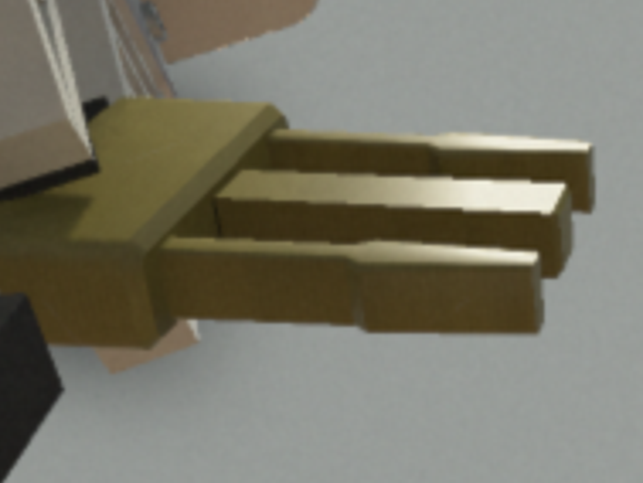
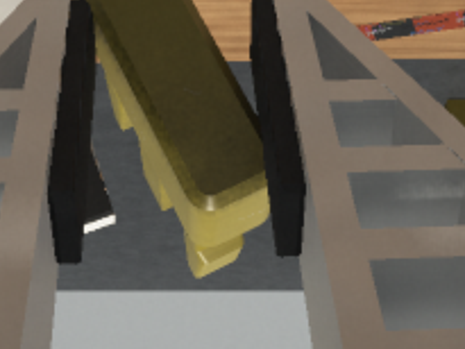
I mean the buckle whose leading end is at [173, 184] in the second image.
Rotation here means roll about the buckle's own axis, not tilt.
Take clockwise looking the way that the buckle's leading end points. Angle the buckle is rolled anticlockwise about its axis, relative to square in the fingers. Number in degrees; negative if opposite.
24.5

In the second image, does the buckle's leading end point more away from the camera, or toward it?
Away

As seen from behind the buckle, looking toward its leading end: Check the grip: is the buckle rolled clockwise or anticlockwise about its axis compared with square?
Anticlockwise
